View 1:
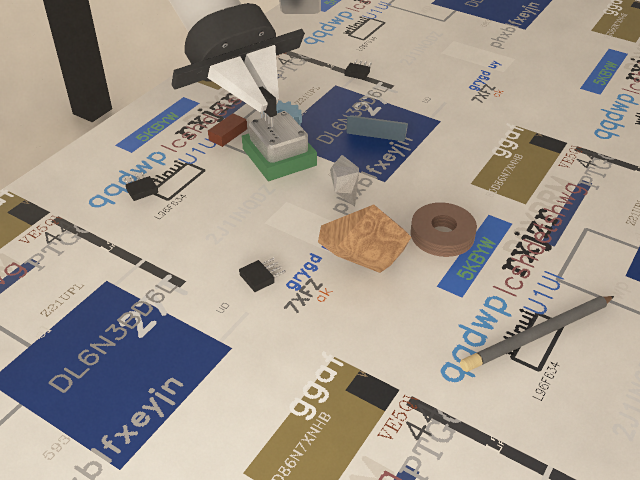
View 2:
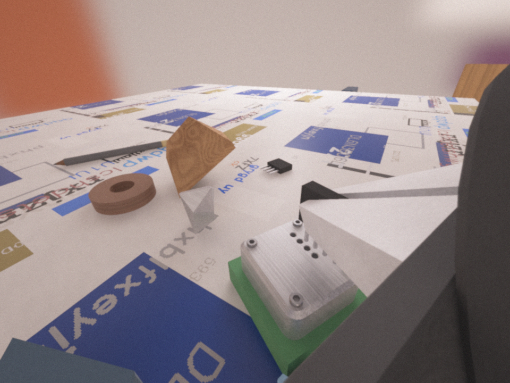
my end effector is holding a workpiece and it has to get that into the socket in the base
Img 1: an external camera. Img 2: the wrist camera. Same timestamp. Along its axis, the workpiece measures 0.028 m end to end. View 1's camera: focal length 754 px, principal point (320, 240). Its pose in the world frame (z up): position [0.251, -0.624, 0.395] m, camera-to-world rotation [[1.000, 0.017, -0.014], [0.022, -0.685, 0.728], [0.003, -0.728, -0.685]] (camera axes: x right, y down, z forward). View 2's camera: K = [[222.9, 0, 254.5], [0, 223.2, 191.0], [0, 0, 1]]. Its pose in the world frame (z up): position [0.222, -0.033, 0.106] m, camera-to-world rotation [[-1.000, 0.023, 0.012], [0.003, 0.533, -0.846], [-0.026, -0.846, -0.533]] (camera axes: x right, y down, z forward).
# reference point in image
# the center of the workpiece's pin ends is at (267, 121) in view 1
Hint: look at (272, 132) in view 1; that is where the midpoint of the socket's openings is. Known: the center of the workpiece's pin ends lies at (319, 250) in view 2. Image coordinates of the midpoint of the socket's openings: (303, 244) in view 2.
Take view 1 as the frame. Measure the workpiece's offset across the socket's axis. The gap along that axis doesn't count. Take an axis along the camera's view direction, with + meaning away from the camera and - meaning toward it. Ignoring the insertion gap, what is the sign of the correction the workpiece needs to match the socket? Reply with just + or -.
-

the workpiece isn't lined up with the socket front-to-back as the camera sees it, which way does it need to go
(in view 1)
forward, toward the camera

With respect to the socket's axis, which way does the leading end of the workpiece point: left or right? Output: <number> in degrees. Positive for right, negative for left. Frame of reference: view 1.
0

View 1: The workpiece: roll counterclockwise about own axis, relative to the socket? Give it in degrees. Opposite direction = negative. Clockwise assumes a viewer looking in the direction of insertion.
+6

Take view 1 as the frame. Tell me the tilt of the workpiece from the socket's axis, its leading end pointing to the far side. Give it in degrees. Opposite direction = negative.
0

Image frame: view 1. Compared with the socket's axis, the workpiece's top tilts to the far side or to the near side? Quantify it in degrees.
0 degrees

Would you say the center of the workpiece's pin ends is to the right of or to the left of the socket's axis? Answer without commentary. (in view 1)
left

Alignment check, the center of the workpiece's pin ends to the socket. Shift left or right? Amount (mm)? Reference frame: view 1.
4.0 mm right
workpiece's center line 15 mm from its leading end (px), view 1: (266, 106)
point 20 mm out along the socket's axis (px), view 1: (271, 112)
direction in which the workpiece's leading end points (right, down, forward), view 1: [0.00, 0.73, 0.69]
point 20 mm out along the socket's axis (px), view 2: (307, 209)
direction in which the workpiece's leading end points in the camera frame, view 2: [0.03, 0.85, 0.53]
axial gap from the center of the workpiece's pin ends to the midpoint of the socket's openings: 4.8 mm
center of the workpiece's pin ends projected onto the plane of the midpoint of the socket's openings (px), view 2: (318, 258)
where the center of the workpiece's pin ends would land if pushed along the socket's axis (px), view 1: (267, 126)

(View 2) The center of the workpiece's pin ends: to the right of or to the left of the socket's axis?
right

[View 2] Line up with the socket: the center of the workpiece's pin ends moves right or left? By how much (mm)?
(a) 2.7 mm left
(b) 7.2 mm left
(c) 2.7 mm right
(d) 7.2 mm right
b
